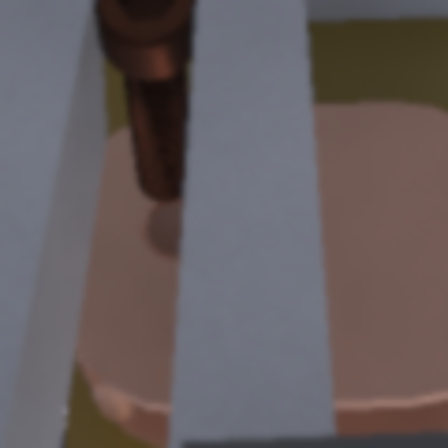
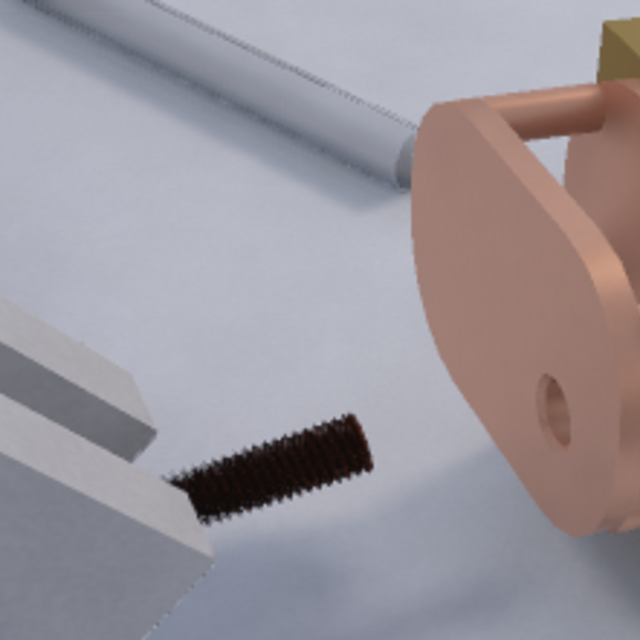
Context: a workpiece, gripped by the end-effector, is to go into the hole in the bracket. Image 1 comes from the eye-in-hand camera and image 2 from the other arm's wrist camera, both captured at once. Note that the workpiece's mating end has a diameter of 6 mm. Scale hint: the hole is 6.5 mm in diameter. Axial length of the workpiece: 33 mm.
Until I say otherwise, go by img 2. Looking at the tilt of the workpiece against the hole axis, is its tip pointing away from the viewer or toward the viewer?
Toward
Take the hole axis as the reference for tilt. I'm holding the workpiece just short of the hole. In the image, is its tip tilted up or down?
Up
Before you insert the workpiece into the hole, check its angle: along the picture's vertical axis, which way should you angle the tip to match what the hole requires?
Down
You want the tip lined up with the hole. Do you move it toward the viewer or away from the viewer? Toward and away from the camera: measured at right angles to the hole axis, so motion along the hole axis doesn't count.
Away
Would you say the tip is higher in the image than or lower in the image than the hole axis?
Higher
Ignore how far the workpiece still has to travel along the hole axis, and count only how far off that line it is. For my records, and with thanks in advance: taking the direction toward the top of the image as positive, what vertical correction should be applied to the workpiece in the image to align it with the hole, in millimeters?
-1.2 mm
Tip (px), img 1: (166, 177)
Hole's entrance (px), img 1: (176, 223)
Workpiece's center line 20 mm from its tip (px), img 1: (155, 73)
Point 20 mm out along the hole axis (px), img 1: (165, 161)
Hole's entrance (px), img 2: (553, 414)
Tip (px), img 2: (362, 442)
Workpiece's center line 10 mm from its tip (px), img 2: (259, 476)
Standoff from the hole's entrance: 1.97 cm
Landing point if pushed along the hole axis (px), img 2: (554, 401)
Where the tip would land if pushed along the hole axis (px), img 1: (177, 237)
